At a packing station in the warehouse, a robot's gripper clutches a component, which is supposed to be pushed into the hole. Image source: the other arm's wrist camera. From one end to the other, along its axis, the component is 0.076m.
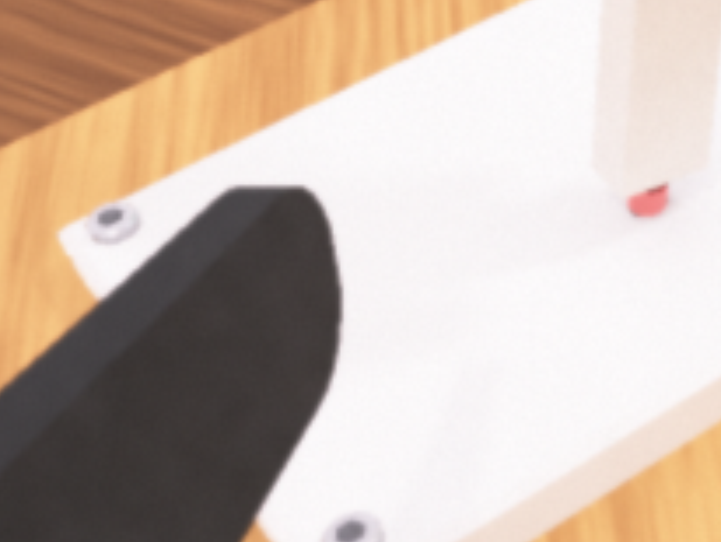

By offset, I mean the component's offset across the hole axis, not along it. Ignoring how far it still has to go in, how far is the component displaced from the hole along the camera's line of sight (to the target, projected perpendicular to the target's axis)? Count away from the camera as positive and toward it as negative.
-1.5 mm
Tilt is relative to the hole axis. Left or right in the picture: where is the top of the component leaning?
Right
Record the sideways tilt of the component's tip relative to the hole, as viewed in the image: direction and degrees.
Left, 13°
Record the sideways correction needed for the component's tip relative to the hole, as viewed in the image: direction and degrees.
Right, 13°
